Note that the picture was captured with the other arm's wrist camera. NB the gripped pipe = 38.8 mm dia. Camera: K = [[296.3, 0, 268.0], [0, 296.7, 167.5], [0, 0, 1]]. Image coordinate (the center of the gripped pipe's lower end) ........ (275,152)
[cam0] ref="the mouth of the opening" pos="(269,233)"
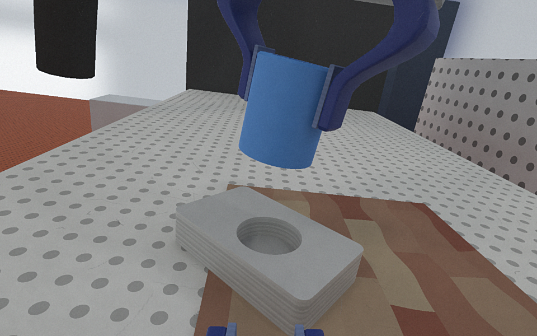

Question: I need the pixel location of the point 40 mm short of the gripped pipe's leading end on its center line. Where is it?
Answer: (296,73)
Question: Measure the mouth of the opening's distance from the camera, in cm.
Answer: 18.0 cm
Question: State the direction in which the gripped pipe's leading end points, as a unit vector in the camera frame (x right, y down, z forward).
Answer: [-0.23, 0.90, 0.37]
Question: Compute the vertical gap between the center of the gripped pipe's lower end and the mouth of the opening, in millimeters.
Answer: 52 mm
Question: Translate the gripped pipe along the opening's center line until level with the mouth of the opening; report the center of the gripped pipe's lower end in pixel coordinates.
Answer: (263,237)
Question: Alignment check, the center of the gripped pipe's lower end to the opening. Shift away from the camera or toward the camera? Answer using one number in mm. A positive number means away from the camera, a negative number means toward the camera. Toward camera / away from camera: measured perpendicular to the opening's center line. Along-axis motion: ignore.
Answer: +5
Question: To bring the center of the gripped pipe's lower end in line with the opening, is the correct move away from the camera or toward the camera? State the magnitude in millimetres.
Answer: Away, 5 mm
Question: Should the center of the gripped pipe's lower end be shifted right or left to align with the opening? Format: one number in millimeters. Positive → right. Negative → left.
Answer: +3
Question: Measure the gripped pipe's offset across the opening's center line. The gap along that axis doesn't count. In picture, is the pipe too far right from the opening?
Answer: No
